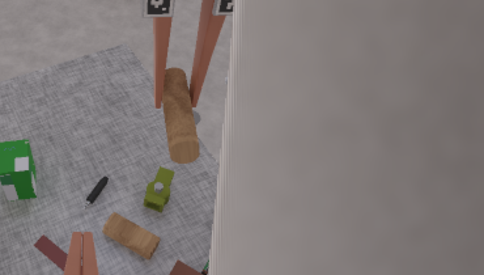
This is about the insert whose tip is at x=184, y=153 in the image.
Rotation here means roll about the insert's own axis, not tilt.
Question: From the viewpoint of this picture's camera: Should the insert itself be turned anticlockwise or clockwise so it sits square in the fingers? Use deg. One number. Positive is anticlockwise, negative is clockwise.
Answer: -11

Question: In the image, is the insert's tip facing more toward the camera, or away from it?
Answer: toward
